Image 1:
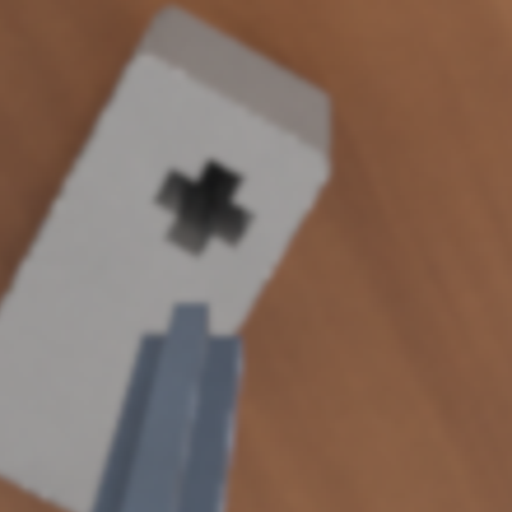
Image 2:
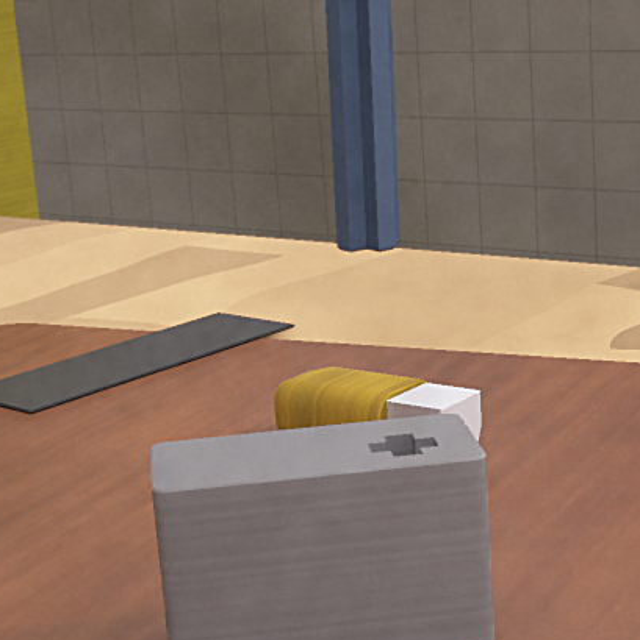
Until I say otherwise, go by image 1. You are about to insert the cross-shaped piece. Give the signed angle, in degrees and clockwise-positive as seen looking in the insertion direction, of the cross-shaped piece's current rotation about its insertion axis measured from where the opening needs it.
-29°
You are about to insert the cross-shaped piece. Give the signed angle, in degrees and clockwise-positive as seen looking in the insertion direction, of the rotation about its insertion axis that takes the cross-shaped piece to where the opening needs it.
+29°
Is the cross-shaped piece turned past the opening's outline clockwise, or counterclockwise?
counterclockwise
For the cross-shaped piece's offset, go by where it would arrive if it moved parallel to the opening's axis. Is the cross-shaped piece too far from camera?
Yes
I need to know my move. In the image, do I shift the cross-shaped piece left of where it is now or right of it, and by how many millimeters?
Left of it, 2.5 mm
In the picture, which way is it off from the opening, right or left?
right
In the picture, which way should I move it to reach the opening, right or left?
left
